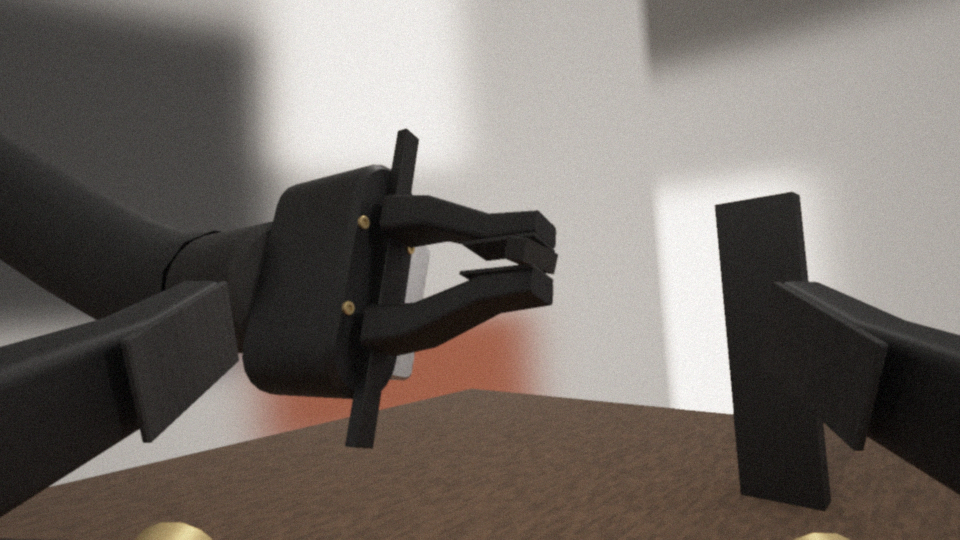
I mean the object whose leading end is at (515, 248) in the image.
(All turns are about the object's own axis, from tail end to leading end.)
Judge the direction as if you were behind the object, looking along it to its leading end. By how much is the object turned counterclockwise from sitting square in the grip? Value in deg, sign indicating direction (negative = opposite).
13.2
